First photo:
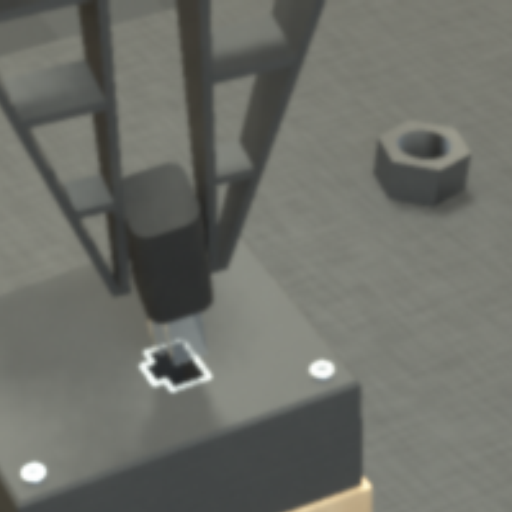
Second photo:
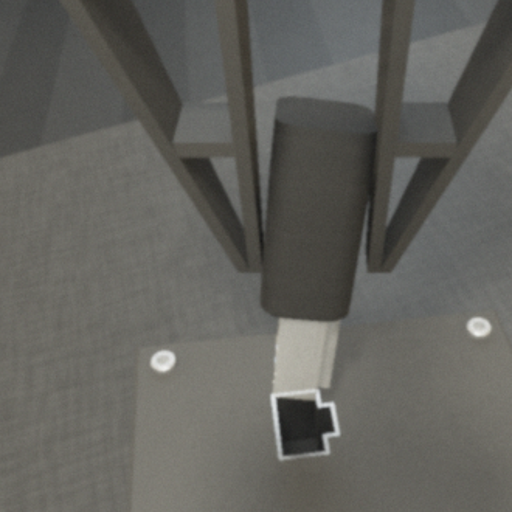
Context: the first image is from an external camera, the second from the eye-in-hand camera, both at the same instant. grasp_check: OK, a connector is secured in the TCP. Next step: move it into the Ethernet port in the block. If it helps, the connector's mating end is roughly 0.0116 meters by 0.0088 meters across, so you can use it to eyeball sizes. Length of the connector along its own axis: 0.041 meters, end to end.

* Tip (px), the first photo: x=181, y=336
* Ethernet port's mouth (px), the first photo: x=177, y=364
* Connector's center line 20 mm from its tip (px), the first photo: x=170, y=272
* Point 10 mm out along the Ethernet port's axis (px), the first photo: x=173, y=323
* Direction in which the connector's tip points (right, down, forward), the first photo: [0.15, 0.42, 0.89]
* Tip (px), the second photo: x=294, y=376
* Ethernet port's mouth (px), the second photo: x=299, y=423
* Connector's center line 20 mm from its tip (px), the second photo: x=308, y=265
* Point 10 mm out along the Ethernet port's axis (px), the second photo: x=298, y=387
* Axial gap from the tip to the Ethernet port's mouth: 9.0 mm
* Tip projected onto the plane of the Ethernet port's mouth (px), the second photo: x=296, y=408
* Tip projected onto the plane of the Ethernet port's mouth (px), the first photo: x=185, y=373
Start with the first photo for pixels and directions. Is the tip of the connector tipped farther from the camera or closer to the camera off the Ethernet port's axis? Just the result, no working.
Farther
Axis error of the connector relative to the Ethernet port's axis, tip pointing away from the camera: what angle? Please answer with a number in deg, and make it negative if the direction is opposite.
16.1
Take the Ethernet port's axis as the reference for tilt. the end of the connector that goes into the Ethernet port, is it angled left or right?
right
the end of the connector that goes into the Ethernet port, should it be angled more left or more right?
left
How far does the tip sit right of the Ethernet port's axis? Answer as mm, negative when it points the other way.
1.3
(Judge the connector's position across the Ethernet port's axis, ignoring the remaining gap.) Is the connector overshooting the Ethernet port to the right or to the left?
right
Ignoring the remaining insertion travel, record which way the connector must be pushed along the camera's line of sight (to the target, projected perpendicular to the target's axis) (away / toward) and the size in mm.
Away, 2.8 mm
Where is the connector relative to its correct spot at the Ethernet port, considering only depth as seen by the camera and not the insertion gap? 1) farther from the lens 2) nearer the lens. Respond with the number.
2
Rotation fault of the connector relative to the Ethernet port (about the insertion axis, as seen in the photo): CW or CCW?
CW
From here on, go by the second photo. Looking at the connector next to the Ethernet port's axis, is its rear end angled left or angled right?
Right
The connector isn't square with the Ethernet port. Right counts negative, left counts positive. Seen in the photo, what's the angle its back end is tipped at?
-7.2°
